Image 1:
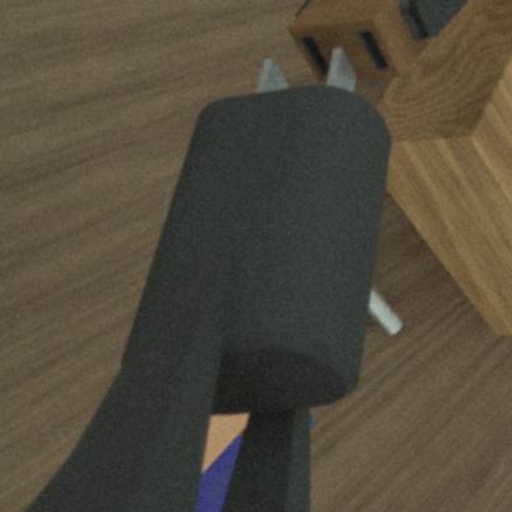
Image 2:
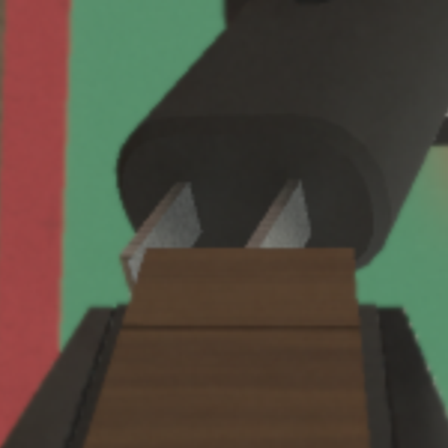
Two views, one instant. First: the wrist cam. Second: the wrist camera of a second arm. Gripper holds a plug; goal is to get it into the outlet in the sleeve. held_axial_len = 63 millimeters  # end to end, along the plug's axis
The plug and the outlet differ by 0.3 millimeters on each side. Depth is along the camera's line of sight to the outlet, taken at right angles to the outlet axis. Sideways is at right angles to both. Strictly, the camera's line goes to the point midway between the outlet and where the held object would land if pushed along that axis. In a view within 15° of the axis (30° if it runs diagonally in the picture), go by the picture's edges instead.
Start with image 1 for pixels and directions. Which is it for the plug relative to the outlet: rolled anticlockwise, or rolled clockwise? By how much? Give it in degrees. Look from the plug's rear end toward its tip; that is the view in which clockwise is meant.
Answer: 8.7 degrees clockwise
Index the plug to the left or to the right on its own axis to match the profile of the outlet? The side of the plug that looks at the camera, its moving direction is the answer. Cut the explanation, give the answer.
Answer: left
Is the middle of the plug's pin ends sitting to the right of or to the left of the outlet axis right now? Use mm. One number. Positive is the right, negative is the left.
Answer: -2.8
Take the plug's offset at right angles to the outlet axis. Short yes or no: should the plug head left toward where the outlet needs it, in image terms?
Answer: No
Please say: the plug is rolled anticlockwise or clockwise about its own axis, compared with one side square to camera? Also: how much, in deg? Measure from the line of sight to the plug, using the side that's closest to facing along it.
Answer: 33.6 degrees anticlockwise
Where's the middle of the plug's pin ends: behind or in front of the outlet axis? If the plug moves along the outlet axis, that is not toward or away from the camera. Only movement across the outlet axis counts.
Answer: behind
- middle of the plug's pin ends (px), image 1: [311, 66]
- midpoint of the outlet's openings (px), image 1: [344, 53]
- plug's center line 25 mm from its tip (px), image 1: [287, 174]
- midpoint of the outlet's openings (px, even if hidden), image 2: [250, 300]
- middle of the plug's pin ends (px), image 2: [190, 286]
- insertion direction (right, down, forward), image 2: [-0.01, 0.38, -0.92]
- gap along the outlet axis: 2.6 mm
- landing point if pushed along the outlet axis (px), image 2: [187, 298]
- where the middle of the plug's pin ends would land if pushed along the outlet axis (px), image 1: [318, 57]
